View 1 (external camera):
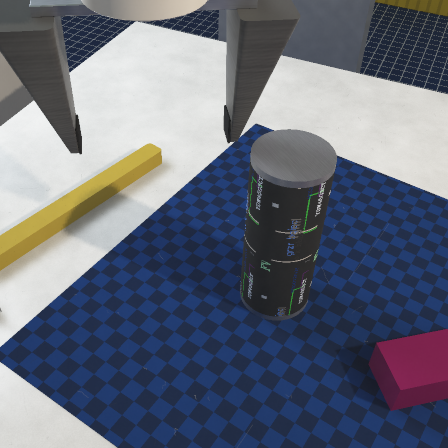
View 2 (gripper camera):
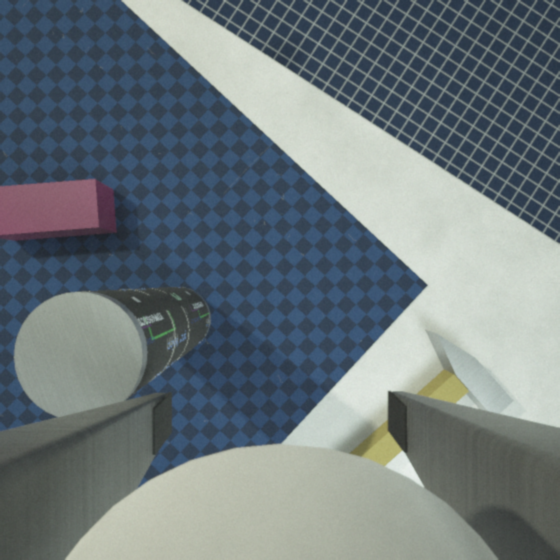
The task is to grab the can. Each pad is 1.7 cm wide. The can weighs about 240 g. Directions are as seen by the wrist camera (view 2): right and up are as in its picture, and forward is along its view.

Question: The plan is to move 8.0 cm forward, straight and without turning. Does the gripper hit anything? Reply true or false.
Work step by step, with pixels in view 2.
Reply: Path of the gripper's tip: (279, 411) to (279, 362)
Height above the table: 13.4 cm to 5.4 cm
After 3.0 cm, a finger hits the can at (136, 382).
Answer: true
